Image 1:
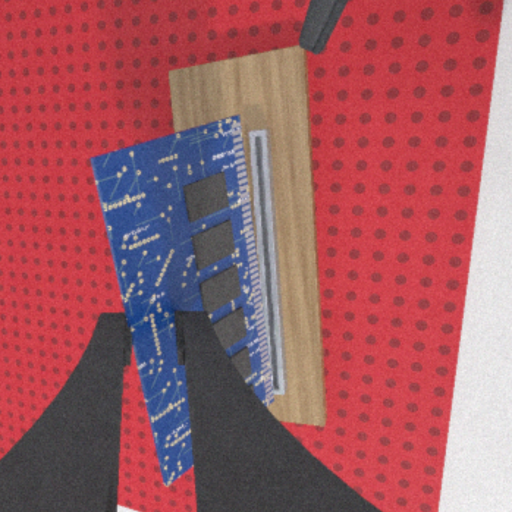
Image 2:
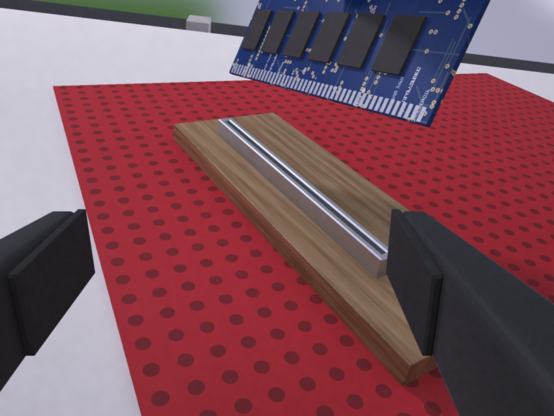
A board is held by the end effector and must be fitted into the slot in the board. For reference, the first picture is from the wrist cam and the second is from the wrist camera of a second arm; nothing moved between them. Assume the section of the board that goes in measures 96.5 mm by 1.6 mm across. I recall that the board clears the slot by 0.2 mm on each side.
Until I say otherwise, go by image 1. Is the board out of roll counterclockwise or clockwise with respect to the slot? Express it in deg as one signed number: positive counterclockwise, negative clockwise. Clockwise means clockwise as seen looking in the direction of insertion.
-3
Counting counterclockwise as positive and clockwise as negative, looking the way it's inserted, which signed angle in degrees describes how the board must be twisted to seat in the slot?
3°
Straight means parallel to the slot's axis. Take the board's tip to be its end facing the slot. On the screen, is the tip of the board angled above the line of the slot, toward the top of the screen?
Yes
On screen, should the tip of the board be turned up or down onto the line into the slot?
down
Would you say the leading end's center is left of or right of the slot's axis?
right
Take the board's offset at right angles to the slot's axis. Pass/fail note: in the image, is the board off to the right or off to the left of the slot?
Off to the right
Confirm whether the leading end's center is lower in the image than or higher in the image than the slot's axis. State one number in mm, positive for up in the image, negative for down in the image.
+6.4
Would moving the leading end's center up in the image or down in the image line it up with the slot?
down
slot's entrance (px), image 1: [266, 268]
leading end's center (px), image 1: [257, 272]
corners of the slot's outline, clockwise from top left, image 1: [255, 142], [260, 141], [278, 384], [272, 384]
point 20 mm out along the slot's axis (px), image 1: [253, 281]
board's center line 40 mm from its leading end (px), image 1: [160, 326]
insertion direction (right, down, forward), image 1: [0.42, -0.19, 0.89]
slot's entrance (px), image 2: [290, 173]
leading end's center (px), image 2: [303, 93]
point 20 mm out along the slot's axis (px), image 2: [298, 120]
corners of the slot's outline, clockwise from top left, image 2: [227, 122], [231, 121], [381, 247], [376, 249]
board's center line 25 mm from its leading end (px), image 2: [338, 14]
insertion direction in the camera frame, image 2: [-0.12, 0.84, 0.53]
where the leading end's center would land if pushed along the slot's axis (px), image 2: [289, 183]
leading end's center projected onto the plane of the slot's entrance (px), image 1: [277, 252]
